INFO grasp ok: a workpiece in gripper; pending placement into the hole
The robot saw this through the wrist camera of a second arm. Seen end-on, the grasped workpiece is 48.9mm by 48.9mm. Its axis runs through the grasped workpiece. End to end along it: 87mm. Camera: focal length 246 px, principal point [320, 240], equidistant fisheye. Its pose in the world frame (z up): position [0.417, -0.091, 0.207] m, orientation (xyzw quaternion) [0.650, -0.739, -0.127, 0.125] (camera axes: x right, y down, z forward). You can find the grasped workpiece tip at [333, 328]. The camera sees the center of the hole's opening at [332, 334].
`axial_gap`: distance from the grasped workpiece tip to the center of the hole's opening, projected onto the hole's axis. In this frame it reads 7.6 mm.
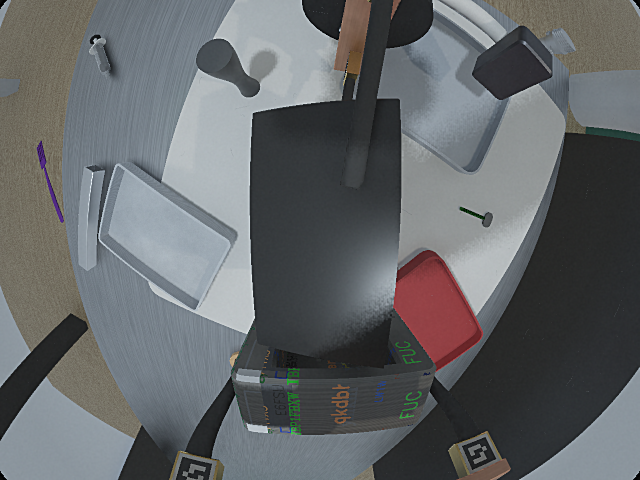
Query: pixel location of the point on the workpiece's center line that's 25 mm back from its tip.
[335, 275]

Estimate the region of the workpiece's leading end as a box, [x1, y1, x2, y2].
[259, 301, 389, 368]

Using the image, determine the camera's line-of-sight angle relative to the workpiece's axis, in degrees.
60.3

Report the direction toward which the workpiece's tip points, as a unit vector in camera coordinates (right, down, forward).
[-0.02, 0.99, 0.16]

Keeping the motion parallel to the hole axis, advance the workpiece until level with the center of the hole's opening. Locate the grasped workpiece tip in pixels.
[333, 342]

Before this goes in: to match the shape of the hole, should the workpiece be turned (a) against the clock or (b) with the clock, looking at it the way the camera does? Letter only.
a

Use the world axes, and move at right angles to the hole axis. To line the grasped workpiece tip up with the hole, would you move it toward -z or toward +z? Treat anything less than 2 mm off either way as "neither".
-z

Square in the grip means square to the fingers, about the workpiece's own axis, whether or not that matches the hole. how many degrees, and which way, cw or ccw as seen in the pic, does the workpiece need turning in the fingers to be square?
20.0° ccw

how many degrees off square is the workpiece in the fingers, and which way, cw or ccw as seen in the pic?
20.0° cw

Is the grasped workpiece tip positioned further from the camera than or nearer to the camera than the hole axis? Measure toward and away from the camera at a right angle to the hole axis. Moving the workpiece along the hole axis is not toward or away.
nearer

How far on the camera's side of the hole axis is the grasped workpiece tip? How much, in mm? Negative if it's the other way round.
7.1

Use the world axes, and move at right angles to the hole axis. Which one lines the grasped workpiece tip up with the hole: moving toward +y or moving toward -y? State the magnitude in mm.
0.2 mm -y

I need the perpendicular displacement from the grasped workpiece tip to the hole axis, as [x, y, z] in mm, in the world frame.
[-1.4, -0.2, -7.0]

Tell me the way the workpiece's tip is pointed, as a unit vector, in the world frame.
[-0.97, 0.14, 0.20]

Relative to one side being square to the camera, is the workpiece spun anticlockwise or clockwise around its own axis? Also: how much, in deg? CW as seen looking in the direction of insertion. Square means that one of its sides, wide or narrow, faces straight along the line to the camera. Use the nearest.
13.9° clockwise
